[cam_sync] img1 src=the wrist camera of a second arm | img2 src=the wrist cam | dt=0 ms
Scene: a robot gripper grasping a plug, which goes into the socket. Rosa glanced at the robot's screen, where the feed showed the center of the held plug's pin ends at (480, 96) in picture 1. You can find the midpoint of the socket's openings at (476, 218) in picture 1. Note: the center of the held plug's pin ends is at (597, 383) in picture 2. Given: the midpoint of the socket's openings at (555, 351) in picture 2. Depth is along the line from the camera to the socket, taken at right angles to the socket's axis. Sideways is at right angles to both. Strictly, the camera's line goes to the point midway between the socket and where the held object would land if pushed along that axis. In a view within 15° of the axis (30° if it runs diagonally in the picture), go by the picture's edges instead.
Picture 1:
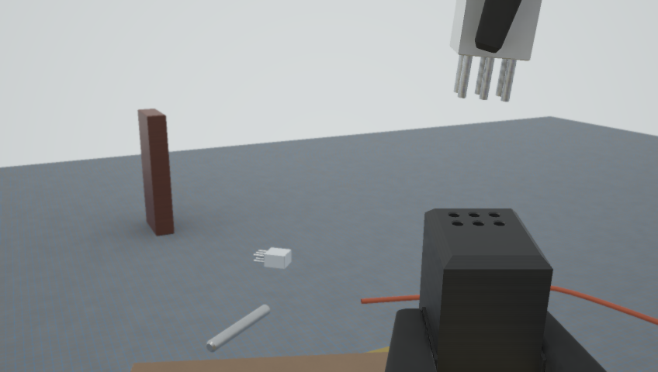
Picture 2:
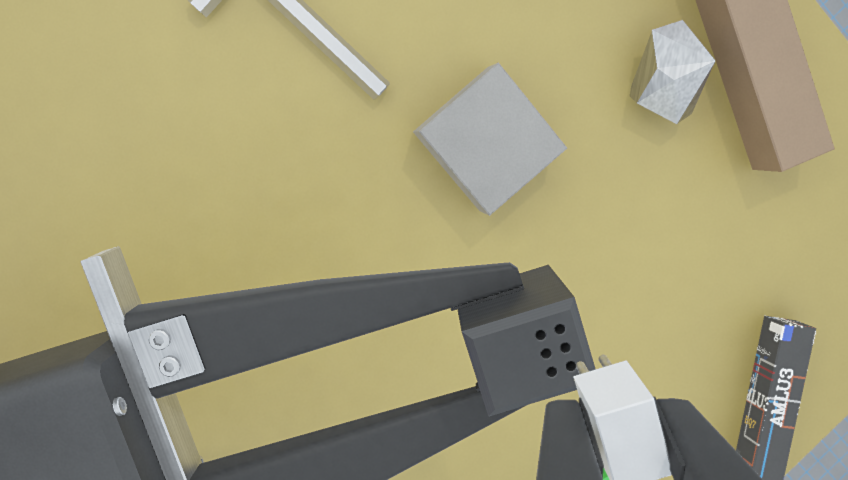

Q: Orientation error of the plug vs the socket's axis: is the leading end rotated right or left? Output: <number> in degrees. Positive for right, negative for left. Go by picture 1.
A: -5

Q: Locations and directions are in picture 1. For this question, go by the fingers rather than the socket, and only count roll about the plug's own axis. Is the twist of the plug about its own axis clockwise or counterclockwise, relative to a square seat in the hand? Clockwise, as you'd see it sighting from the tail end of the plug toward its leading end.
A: Counterclockwise

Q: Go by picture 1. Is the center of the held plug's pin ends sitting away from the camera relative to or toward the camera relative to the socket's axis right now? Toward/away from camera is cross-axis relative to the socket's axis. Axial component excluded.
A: Away

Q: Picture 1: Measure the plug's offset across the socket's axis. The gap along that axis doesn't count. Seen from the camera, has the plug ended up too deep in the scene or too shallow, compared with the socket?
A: Too deep

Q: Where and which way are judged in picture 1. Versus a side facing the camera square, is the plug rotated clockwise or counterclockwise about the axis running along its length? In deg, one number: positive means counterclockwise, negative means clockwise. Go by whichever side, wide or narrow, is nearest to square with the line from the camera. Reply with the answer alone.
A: 14

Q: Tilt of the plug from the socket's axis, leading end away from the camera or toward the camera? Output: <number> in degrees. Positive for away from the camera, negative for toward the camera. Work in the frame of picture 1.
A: -2

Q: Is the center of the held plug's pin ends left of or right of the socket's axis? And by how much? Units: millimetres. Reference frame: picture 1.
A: 1.6 mm left
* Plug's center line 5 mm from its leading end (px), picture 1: (484, 75)
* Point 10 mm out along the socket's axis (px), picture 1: (479, 181)
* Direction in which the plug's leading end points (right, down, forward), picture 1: [-0.08, 0.93, 0.37]
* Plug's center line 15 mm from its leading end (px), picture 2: (615, 413)
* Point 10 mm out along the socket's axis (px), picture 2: (562, 363)
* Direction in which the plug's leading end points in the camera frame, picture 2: [-0.04, -0.24, 0.97]
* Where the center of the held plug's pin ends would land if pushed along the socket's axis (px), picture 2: (572, 343)
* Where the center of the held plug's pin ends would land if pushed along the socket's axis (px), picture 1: (470, 211)
